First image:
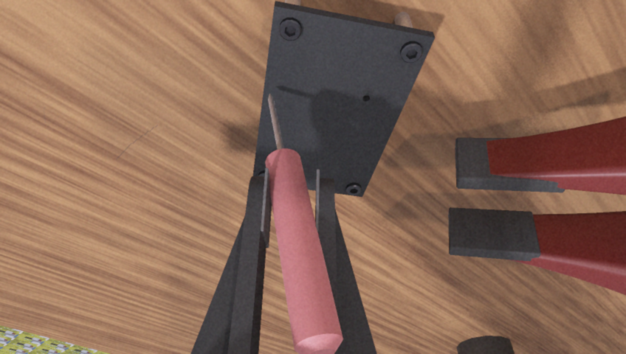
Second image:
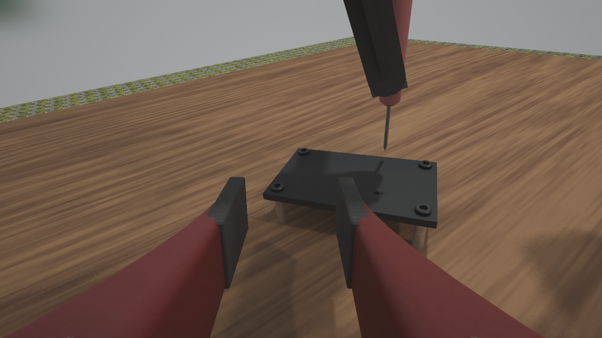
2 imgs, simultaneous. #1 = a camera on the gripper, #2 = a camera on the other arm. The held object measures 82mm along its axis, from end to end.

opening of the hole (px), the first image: (366, 98)
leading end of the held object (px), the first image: (269, 93)
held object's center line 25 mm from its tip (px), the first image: (280, 147)
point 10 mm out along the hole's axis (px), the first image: (368, 117)
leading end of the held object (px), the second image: (384, 150)
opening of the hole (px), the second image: (376, 192)
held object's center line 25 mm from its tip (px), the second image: (388, 109)
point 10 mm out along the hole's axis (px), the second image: (377, 174)
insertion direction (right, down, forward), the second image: [0.08, 0.85, 0.52]
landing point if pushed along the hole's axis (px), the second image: (384, 158)
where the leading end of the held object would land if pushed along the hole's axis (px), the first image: (271, 84)
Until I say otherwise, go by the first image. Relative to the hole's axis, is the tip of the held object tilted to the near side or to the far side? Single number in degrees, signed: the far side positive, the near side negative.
0
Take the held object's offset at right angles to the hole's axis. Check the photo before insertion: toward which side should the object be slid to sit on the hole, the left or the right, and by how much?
The right, 31.8 mm
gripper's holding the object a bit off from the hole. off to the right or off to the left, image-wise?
to the left
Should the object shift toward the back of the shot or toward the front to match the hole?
Toward the back
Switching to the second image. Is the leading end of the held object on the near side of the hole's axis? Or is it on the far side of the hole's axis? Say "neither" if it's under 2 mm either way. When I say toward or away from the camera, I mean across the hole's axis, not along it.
far side
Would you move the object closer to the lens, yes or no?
Yes
